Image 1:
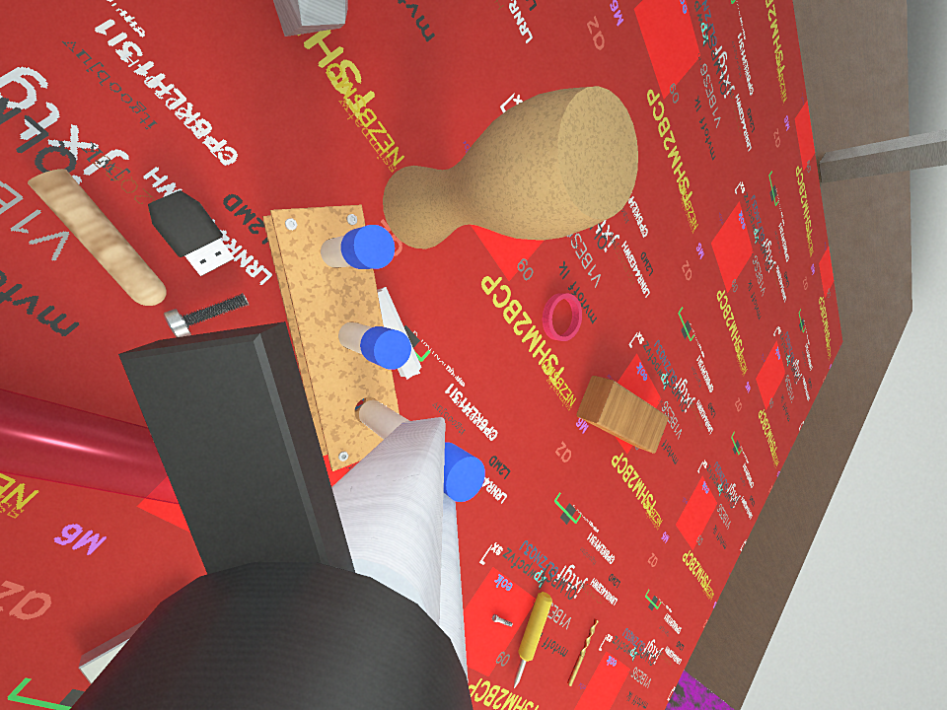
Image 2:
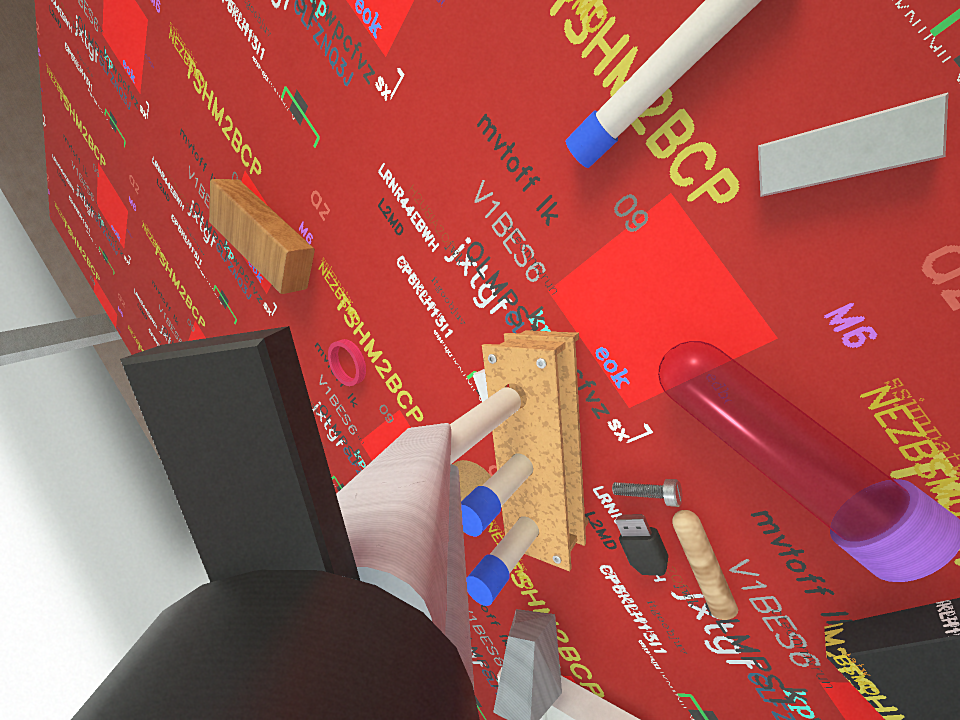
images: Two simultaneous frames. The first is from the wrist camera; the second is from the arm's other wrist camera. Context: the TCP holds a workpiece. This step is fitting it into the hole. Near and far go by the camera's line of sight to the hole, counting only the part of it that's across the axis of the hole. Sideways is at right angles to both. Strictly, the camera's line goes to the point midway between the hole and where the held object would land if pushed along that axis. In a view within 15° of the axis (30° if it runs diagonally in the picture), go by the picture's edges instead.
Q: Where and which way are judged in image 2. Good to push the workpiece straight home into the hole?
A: Yes. It's lined up and straight, so guide it straight in.
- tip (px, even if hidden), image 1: (370, 412)
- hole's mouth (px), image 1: (367, 410)
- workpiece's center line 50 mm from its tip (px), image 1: (425, 450)
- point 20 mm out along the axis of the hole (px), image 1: (385, 423)
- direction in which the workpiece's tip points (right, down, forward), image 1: [-0.57, -0.15, 0.81]
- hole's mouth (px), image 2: (514, 396)
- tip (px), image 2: (510, 398)
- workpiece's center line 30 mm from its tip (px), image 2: (468, 430)
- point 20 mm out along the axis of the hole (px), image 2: (488, 415)
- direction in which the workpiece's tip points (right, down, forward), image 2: [0.57, -0.31, 0.76]
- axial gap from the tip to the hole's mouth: 3.2 mm
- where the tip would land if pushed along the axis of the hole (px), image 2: (514, 396)
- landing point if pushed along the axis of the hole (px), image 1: (368, 410)
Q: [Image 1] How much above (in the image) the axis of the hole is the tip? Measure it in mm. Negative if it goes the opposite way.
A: 0.0
